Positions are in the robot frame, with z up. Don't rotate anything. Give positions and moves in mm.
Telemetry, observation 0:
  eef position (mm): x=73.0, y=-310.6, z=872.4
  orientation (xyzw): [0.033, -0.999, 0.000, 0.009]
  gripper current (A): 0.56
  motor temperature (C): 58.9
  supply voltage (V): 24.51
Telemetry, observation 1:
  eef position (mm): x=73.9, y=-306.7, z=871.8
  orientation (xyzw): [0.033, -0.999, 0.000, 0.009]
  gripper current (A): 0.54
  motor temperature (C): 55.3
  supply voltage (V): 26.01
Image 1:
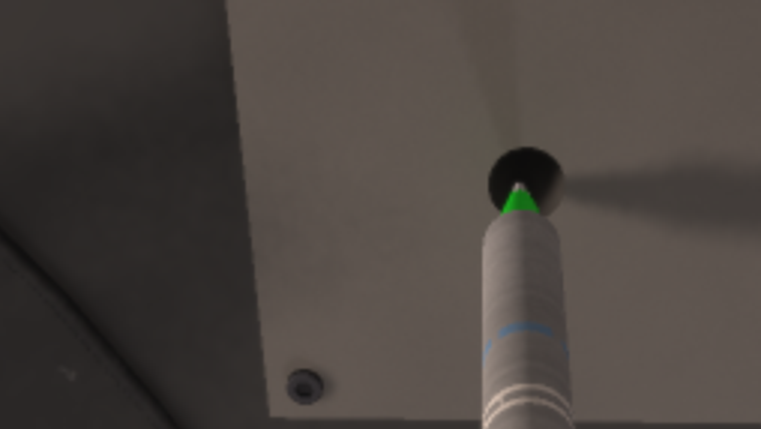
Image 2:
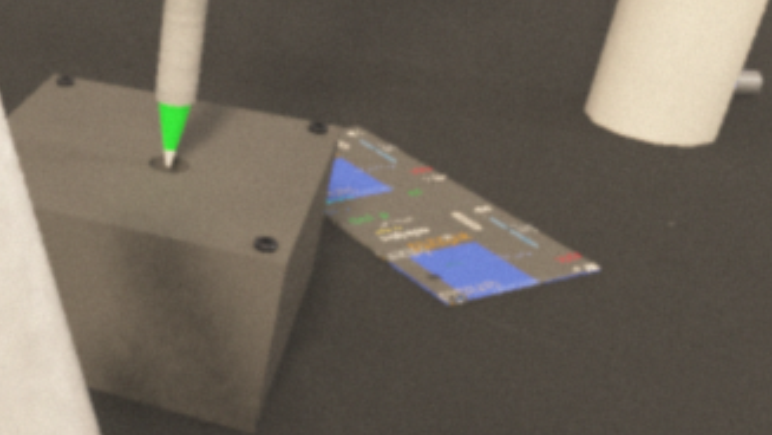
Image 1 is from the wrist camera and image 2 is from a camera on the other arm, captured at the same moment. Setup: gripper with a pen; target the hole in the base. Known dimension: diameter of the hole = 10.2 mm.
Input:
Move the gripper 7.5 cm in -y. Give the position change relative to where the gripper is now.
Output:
x=0.0, y=-75.0, z=0.0
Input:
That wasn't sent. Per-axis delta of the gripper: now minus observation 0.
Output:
x=0.9, y=3.9, z=-0.6
